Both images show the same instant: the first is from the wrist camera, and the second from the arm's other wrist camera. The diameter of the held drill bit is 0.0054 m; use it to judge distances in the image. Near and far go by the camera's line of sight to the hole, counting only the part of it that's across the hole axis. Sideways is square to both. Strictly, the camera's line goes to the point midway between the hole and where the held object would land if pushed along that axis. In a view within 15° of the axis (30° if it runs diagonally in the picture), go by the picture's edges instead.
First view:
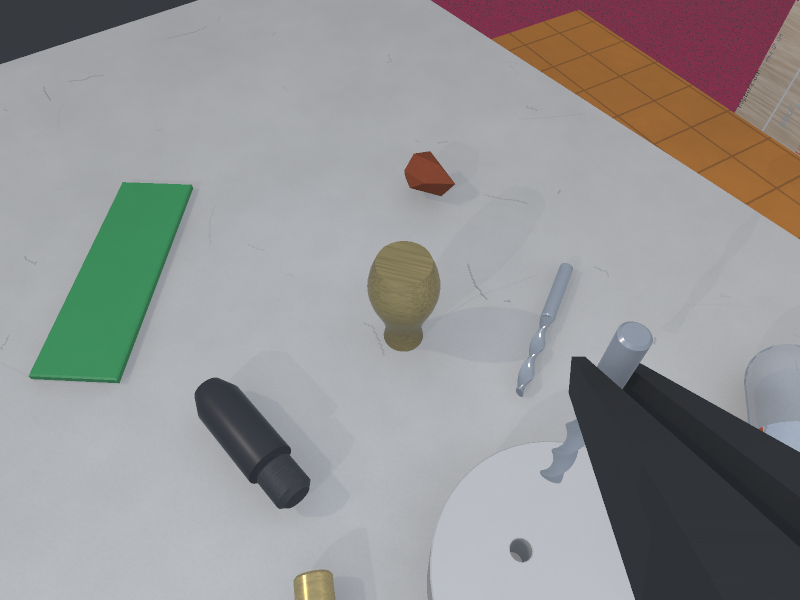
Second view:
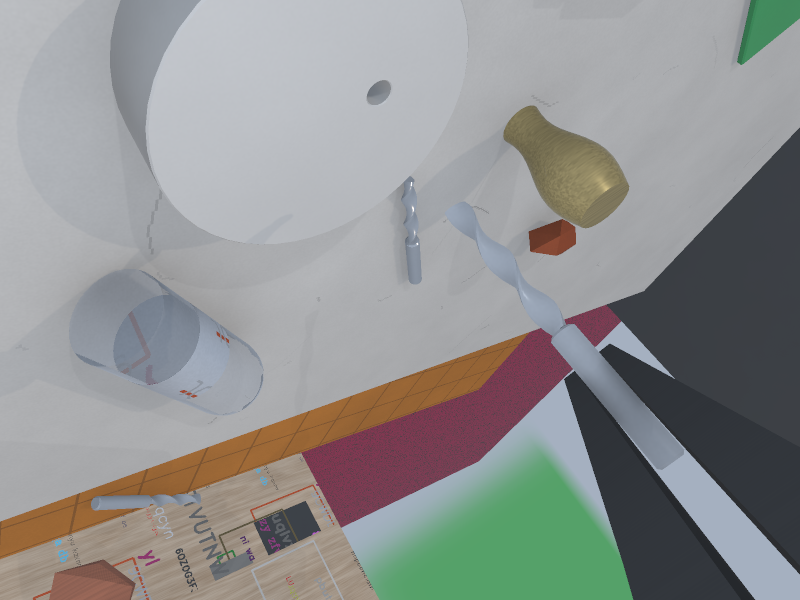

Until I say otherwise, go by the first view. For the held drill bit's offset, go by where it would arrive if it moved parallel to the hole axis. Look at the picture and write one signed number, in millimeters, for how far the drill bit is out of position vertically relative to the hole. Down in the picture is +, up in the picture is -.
-10 mm
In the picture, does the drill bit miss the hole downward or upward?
It misses upward in the picture.
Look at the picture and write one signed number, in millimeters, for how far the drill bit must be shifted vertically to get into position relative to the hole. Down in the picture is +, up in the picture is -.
+10 mm
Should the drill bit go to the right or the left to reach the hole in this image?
The left
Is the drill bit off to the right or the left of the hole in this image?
The right
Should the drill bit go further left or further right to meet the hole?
left
